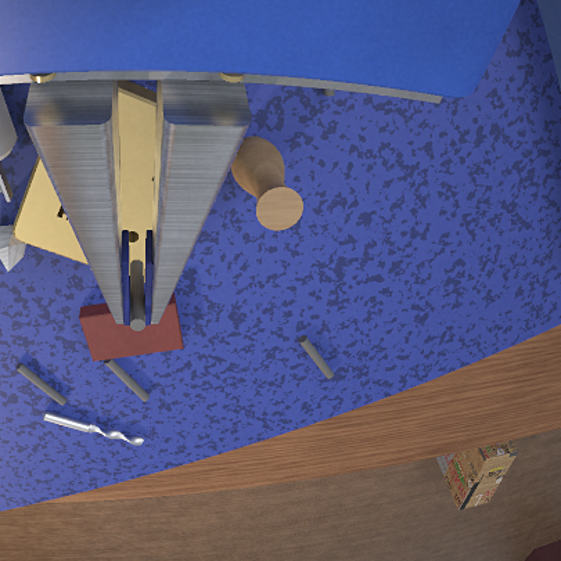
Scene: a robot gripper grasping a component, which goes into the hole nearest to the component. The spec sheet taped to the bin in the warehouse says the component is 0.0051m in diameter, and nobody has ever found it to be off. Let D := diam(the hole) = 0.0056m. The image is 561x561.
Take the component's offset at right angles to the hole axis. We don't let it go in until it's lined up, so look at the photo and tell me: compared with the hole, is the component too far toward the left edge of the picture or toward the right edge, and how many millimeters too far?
Toward the right edge, 1.8 mm
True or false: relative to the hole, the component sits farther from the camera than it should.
False
